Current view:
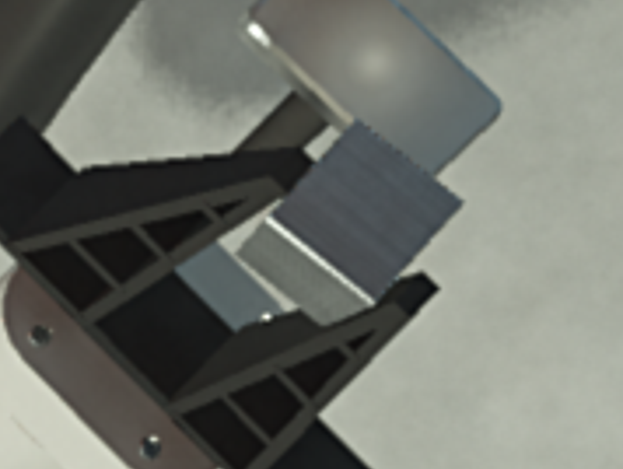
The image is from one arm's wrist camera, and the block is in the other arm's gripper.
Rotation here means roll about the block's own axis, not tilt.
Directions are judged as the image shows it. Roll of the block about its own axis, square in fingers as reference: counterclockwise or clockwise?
counterclockwise
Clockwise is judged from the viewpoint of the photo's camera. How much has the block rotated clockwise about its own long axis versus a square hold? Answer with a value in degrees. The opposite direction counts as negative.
-5
